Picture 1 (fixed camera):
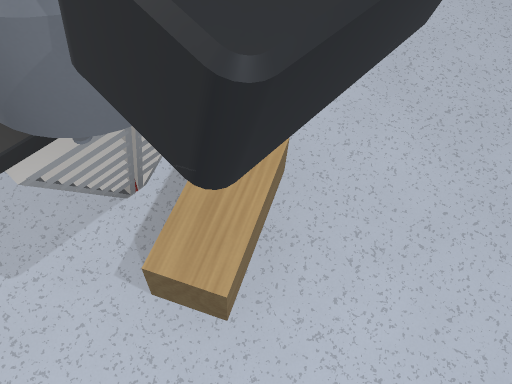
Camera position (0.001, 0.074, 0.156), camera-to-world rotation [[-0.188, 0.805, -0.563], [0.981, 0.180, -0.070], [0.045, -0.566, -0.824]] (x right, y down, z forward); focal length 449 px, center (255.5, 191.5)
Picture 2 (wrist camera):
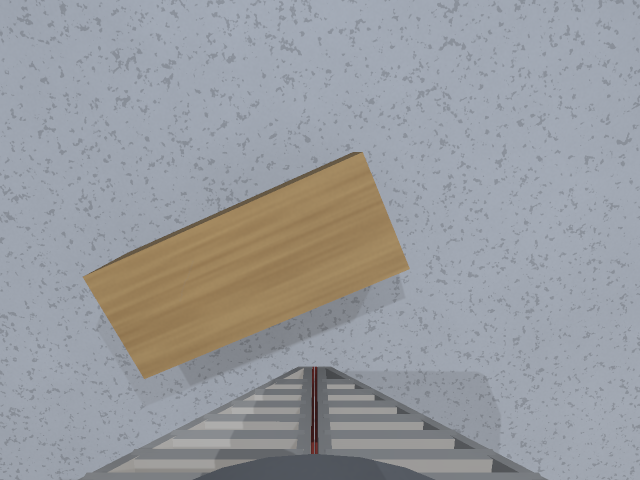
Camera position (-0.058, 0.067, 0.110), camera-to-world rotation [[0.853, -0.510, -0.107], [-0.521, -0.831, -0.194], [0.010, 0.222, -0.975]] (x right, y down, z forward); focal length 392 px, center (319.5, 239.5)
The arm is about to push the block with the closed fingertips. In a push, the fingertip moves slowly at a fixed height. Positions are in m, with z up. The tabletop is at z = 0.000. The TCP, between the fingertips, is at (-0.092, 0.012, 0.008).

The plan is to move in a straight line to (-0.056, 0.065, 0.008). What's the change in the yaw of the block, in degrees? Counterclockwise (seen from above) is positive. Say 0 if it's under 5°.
46

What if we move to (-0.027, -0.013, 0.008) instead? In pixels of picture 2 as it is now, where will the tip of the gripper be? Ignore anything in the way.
(555, 338)
